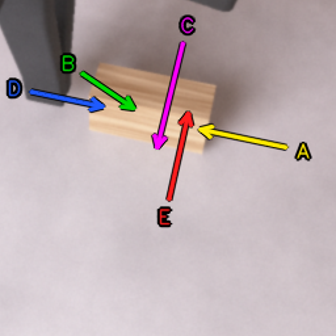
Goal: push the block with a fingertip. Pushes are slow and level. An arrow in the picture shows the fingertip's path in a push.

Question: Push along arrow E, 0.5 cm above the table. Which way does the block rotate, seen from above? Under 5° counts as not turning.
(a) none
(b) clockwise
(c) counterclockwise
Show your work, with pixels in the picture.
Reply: The push goes from [169, 199] to [188, 113].
In the picture, it goes mostly up.
The center of mass is at [150, 108]. Projected to the push's height, it's at [149, 119].
The push's line passes right of the center of mass.
Pushing up, right of the center of mass, turns it counterclockwise.
Answer: c
